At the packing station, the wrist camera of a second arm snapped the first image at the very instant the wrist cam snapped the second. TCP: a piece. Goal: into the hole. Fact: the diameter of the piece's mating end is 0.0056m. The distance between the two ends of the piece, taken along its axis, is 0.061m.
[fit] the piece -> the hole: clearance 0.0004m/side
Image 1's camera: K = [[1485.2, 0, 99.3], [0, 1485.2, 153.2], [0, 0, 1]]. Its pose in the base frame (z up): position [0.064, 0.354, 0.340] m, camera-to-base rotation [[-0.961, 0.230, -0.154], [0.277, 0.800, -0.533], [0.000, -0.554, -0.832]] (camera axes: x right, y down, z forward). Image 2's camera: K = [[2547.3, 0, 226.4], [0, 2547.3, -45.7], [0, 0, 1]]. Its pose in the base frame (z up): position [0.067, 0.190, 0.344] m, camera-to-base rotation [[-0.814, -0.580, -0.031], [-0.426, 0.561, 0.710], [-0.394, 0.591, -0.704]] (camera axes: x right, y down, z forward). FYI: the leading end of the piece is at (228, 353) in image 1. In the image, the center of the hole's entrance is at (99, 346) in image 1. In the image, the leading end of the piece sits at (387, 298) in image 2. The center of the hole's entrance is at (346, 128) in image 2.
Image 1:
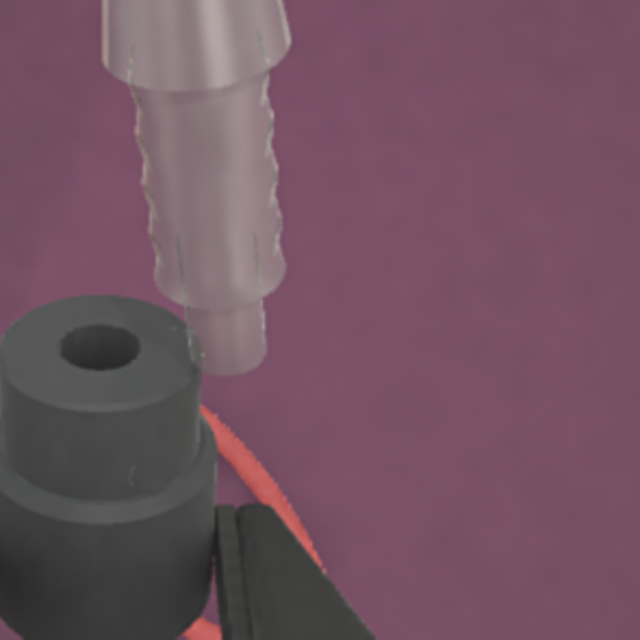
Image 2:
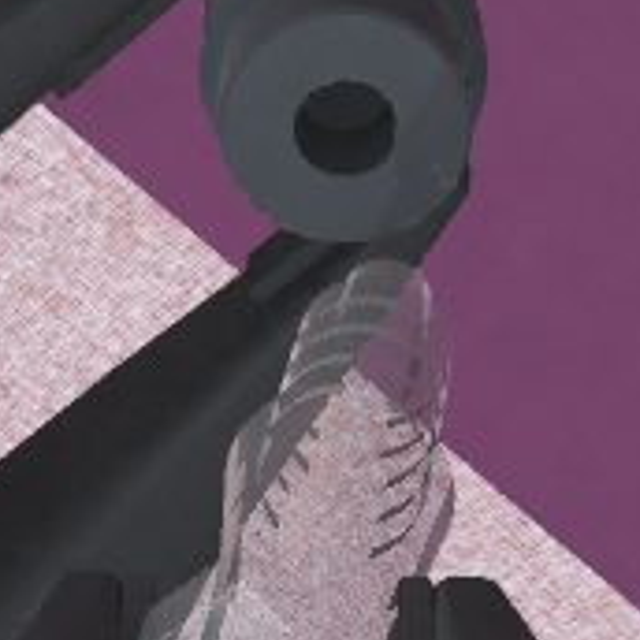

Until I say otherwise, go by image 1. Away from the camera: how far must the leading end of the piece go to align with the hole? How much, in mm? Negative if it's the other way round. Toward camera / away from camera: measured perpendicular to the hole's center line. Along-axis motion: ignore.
4.4

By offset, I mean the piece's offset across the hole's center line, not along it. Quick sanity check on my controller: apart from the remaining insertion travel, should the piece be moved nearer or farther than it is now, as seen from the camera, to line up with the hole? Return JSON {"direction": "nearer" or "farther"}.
{"direction": "farther"}

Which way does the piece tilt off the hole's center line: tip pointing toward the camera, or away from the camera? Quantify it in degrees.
4 degrees away

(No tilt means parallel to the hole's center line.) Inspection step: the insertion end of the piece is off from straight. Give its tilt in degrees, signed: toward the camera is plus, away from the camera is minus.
-4°

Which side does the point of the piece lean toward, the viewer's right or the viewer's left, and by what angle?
The viewer's right, 7°
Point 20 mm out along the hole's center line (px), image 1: (99, 111)
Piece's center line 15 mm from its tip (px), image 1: (210, 180)
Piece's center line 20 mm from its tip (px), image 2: (350, 444)
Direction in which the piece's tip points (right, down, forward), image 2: [0.16, -0.27, 0.95]
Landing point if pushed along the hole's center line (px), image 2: (386, 279)
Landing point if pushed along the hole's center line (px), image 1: (227, 382)
